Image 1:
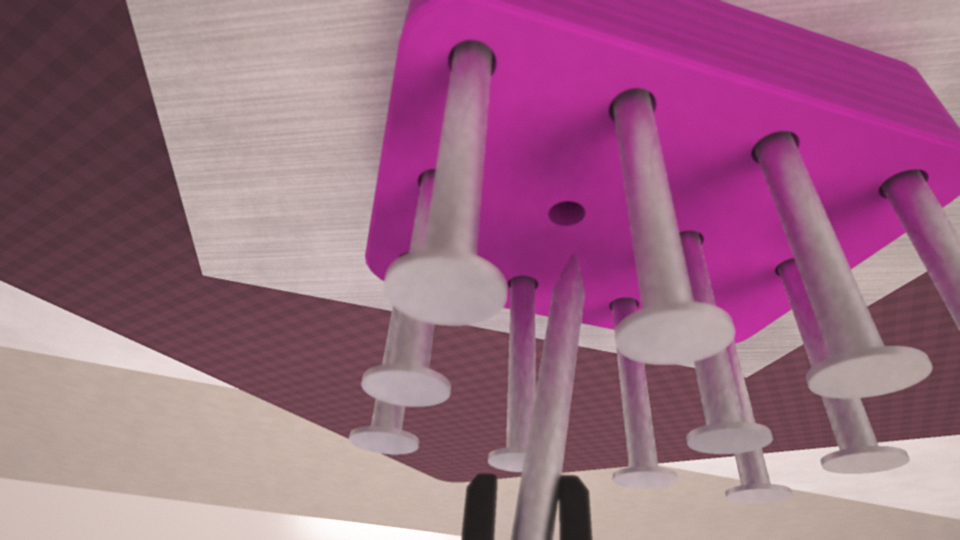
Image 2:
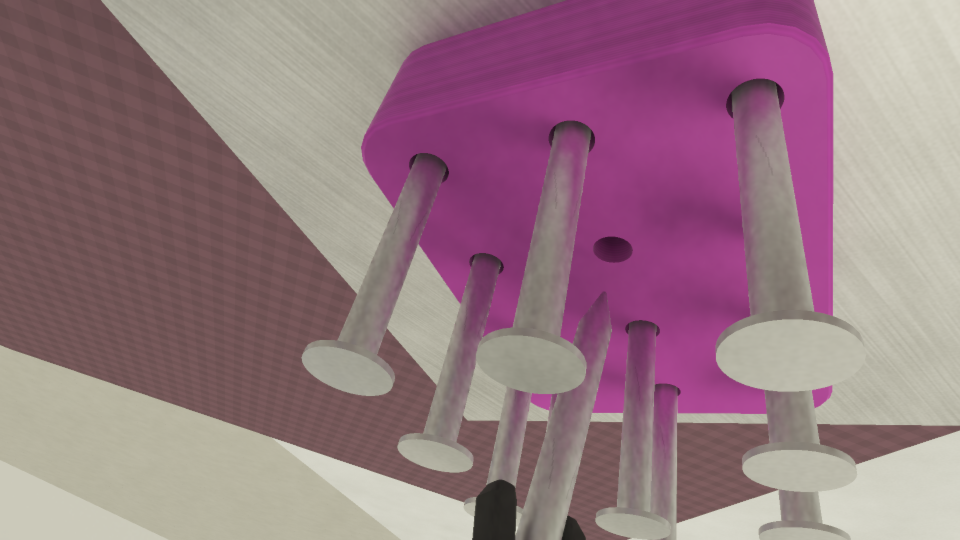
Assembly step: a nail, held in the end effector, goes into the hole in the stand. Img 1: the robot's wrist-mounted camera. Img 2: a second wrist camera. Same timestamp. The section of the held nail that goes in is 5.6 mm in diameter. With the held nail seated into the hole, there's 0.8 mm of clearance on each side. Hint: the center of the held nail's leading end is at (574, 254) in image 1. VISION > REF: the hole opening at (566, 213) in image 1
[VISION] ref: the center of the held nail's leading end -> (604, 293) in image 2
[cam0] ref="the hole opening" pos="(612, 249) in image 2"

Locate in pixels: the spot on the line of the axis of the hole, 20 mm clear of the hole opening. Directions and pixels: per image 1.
(571, 301)
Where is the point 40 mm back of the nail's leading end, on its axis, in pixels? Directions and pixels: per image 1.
(541, 473)
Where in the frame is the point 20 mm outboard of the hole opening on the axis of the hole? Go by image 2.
(603, 341)
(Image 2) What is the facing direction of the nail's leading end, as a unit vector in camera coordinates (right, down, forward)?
[0.33, -0.67, 0.67]
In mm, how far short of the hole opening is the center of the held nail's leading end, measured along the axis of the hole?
8.5 mm
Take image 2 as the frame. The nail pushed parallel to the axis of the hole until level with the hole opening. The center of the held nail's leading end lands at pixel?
(608, 256)
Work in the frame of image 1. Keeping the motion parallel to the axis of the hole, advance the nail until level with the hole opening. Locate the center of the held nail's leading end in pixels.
(572, 220)
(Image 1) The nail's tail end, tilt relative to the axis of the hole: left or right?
left
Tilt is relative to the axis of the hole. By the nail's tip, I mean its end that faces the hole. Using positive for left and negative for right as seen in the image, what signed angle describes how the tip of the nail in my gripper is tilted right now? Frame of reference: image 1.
-9°
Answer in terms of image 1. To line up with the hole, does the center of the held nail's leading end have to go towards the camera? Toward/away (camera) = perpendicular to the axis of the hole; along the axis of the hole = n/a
yes
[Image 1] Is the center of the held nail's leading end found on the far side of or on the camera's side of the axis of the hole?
far side
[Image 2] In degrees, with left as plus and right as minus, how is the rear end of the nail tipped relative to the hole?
+6°
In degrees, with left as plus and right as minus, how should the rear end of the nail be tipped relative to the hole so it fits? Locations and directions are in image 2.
-6°
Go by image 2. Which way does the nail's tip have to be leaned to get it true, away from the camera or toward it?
Toward
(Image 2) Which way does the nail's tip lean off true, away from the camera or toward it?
Away
